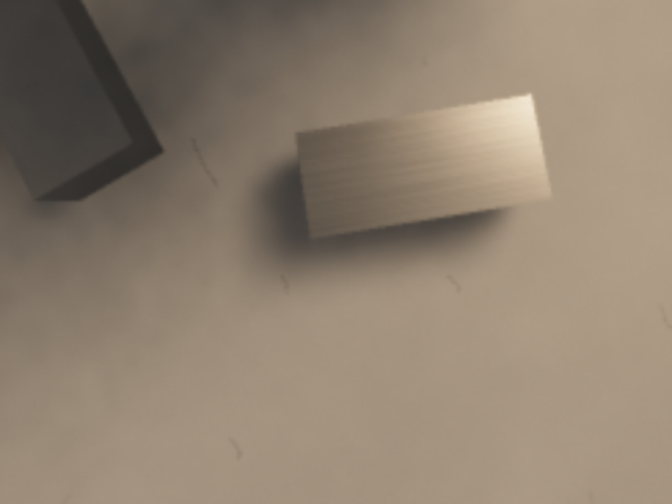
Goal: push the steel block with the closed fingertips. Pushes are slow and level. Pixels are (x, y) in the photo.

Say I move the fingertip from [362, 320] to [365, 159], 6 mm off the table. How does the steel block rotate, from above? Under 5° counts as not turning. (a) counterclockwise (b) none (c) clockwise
c
